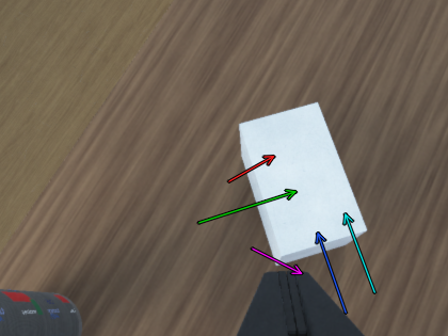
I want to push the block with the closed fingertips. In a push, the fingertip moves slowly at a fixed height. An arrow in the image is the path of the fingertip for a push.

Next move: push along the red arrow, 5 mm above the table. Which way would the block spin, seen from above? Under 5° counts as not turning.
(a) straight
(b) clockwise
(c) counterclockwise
b

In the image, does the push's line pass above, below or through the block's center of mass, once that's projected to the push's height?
Above it

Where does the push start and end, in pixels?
From (228, 181) to (273, 156)
